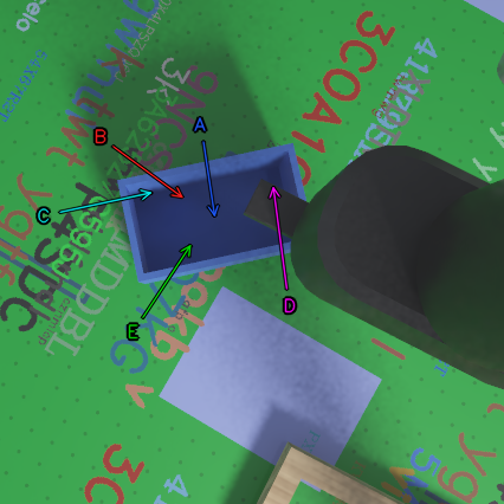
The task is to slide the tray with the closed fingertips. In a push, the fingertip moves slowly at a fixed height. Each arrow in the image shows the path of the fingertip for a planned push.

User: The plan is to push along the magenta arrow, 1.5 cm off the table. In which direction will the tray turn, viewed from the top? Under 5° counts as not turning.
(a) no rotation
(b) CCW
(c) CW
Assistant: b
